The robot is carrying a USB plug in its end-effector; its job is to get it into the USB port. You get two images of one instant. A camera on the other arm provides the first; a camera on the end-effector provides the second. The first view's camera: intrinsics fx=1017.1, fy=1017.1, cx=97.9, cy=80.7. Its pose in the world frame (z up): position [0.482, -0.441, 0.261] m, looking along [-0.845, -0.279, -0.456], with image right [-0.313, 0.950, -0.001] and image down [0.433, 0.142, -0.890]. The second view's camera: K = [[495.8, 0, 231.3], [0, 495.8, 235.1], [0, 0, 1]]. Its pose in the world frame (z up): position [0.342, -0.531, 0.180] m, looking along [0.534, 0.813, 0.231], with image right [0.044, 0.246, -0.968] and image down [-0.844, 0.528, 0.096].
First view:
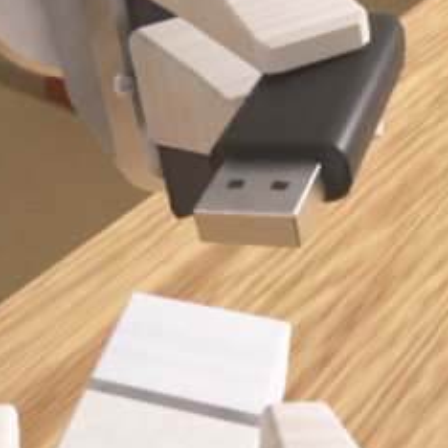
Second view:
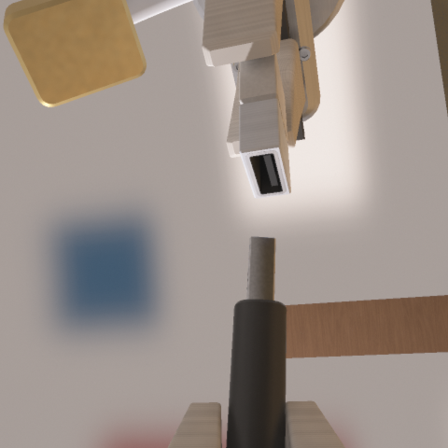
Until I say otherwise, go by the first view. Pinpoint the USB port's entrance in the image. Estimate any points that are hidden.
x=207, y=338

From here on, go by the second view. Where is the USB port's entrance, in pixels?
x=266, y=174

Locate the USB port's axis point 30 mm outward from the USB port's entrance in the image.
x=271, y=312

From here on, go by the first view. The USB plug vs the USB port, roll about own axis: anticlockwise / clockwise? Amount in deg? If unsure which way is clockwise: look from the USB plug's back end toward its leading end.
13° clockwise

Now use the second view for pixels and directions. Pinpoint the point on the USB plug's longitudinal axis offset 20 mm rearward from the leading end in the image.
x=257, y=360

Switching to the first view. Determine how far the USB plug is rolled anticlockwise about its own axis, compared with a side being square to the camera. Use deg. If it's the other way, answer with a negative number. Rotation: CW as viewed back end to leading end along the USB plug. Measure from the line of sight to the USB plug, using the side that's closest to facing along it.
-34

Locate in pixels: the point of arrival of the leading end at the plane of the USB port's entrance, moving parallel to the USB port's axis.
x=211, y=325

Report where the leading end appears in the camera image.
x=245, y=229

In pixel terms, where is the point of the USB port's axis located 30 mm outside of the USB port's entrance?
x=261, y=185

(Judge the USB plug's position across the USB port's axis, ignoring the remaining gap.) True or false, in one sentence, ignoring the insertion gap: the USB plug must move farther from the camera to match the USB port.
True, it must move farther from the camera.

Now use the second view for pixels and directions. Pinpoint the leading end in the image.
x=261, y=250

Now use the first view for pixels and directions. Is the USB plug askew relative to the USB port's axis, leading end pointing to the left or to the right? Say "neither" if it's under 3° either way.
Left

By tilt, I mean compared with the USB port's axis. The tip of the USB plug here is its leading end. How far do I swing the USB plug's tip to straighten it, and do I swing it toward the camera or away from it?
6°, toward the camera

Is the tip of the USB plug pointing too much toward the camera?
No

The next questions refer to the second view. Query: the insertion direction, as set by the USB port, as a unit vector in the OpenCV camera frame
[0.01, -0.84, 0.54]

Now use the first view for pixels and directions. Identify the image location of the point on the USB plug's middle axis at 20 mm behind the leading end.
x=295, y=139

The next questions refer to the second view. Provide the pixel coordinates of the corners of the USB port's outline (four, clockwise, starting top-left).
x=248, y=156, x=273, y=152, x=283, y=191, x=260, y=194

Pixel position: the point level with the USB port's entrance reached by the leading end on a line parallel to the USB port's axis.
x=259, y=176

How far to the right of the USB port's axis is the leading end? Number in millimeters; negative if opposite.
-1.5
